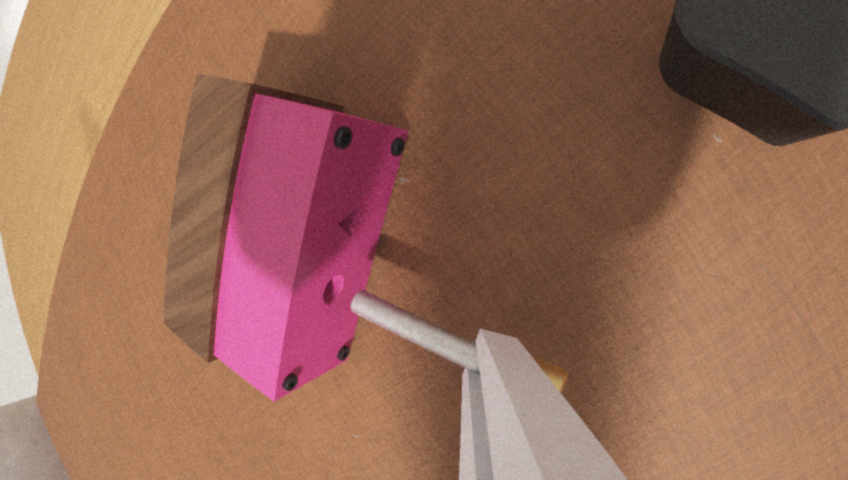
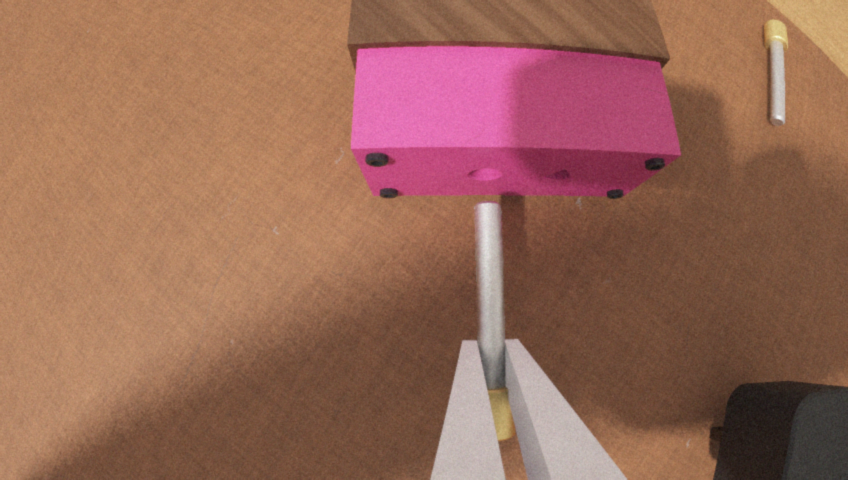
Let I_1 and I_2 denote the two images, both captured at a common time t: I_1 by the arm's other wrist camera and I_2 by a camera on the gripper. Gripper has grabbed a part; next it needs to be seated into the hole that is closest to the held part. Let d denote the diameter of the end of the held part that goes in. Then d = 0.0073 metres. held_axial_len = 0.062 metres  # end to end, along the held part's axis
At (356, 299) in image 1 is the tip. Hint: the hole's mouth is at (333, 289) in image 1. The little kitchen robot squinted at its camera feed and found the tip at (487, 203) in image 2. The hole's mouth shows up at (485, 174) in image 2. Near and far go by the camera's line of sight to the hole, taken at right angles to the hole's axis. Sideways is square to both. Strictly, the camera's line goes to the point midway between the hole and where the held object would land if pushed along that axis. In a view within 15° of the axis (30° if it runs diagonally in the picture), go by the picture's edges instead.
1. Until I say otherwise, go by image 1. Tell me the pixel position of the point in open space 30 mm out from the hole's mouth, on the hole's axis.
(420, 333)
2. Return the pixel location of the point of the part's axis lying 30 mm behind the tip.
(447, 344)
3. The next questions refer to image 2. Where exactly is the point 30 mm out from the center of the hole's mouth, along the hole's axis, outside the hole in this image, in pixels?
(488, 284)
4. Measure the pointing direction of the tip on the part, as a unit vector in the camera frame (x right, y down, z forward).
[-0.01, -0.98, 0.18]
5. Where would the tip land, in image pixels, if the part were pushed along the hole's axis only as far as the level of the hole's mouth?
(486, 175)
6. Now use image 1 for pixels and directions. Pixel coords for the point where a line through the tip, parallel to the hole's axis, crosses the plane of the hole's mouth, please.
(334, 288)
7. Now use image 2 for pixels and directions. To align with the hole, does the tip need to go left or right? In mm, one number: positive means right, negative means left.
0
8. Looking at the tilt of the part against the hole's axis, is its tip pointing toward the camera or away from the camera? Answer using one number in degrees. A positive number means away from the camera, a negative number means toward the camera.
-0.2
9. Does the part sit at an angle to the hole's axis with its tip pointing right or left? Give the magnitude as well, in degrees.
Left, 0.1 degrees
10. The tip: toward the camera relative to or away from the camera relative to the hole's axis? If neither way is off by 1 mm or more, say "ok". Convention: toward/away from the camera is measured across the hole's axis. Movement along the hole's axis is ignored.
ok
